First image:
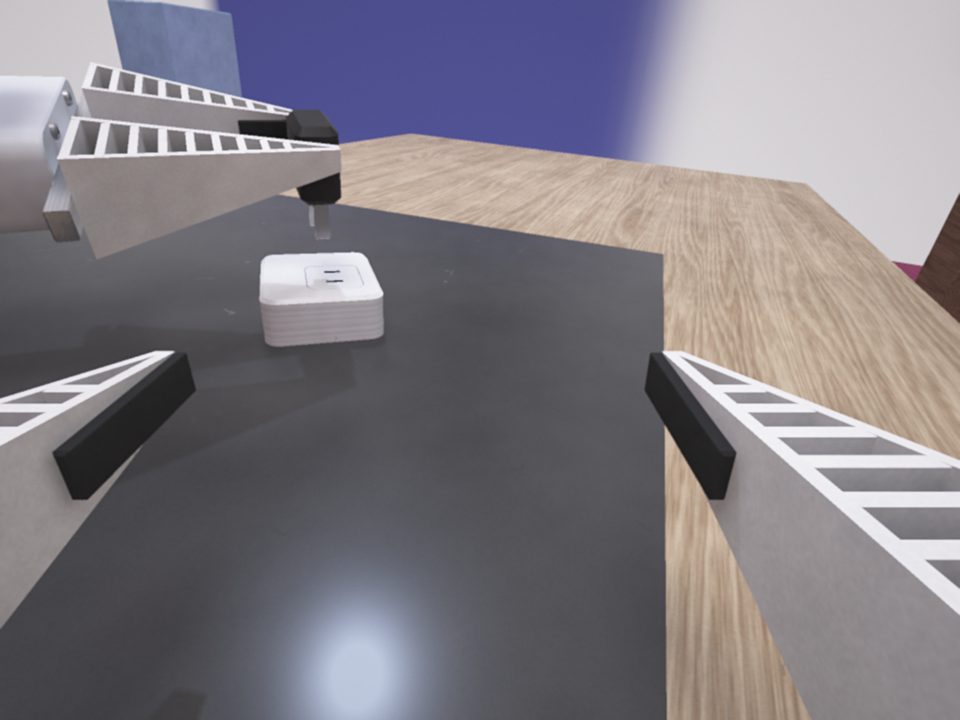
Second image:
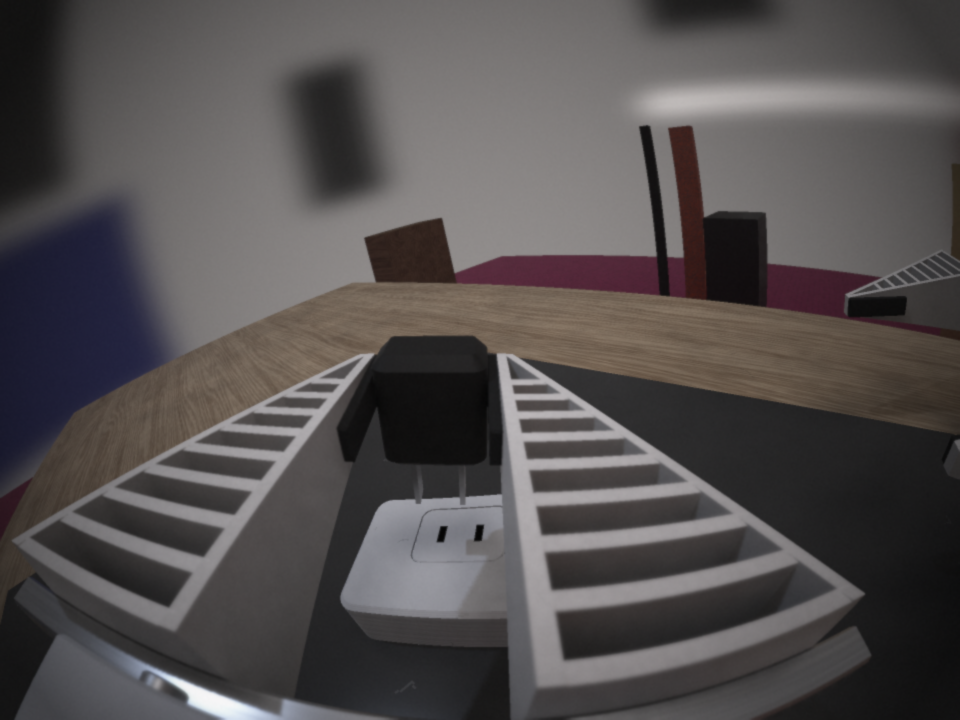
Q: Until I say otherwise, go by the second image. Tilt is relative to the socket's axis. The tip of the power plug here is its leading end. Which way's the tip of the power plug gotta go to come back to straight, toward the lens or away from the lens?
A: Toward
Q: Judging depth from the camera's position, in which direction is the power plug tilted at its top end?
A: Toward the camera's position
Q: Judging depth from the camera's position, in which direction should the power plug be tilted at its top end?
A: Away from the camera's position
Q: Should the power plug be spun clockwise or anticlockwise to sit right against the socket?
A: clockwise
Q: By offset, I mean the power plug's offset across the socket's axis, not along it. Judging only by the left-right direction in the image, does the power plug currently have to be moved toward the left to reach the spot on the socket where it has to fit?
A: No
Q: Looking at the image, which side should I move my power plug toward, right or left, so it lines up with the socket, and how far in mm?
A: Right, 1.8 mm
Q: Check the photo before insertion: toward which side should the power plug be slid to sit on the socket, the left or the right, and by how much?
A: The right, 1.8 mm
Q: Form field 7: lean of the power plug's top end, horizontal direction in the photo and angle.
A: Right, 10°
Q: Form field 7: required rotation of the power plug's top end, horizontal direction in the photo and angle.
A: Left, 10°
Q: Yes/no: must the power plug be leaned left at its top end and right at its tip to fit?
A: yes
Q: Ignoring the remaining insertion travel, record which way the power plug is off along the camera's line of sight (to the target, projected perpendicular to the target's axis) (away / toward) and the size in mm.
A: Toward, 4.2 mm
